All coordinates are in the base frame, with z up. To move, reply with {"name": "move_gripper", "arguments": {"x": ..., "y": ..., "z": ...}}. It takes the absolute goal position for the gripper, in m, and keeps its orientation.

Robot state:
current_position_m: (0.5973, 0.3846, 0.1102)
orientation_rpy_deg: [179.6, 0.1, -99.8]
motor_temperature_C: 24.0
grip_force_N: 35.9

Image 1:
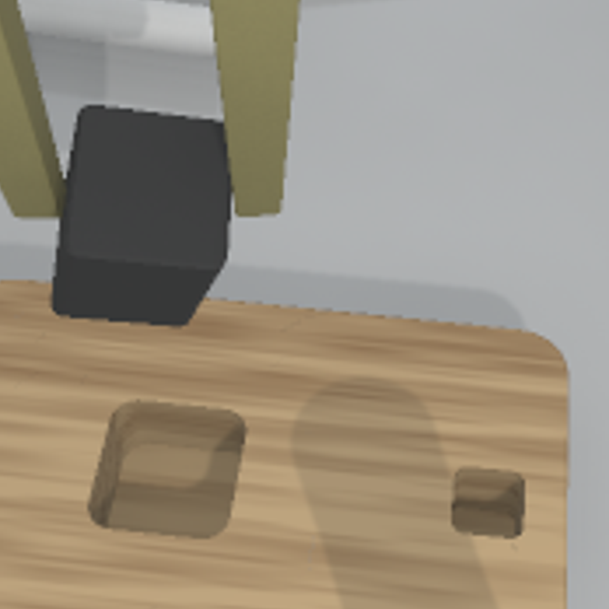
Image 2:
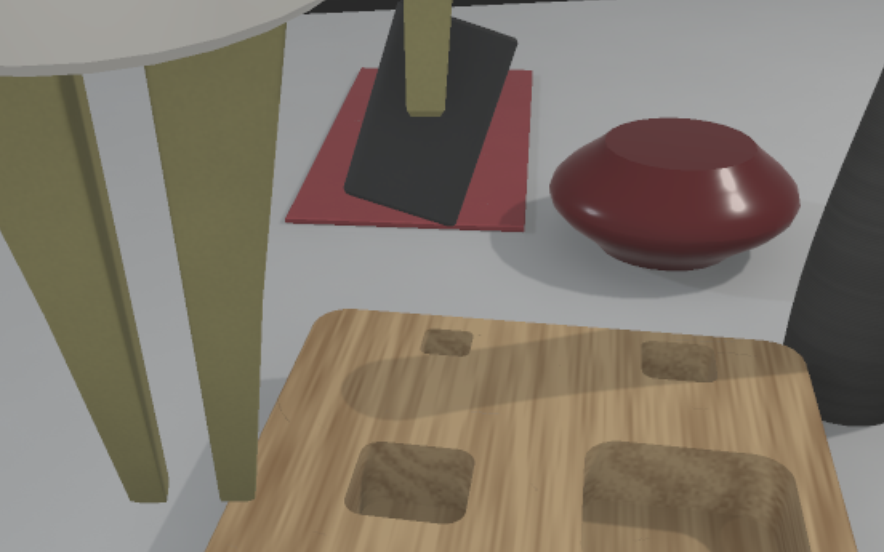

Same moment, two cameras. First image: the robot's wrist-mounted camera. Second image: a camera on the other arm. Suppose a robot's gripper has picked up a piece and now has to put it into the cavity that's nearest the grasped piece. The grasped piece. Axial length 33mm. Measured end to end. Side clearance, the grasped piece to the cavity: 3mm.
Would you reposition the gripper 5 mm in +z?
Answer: {"name": "move_gripper", "arguments": {"x": 0.5973, "y": 0.3846, "z": 0.1152}}

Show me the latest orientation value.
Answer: [179.6, 0.1, -99.8]
